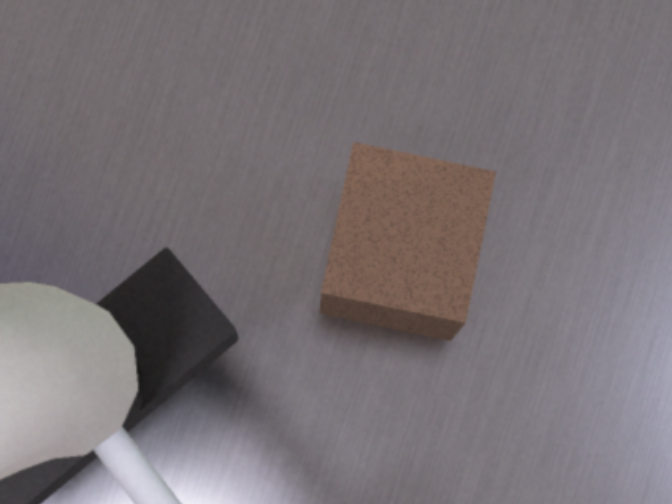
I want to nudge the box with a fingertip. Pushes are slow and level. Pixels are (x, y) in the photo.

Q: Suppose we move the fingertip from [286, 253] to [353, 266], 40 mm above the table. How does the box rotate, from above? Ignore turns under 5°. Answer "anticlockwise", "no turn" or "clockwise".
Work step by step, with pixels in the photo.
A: In the photo, it goes mostly right.
The center of mass is at [403, 245].
The push's line passes below the center of mass.
Pushing right, below the center of mass, turns it counterclockwise.
Answer: anticlockwise
